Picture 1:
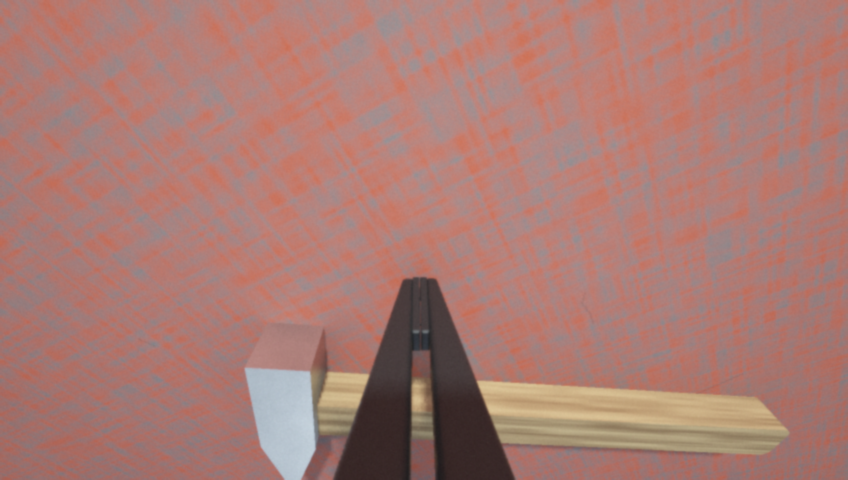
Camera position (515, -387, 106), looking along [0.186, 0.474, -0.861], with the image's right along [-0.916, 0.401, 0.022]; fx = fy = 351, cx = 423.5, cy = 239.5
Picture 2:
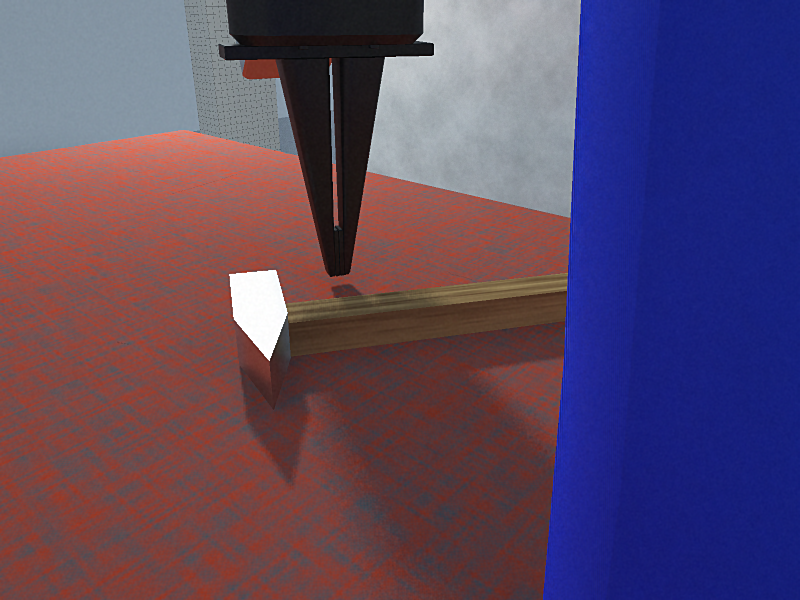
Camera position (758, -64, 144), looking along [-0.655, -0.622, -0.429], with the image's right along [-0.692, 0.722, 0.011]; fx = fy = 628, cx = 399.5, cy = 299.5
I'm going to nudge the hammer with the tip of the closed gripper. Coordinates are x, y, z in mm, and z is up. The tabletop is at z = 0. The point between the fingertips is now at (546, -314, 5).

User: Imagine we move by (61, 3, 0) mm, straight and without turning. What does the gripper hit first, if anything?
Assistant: The hammer
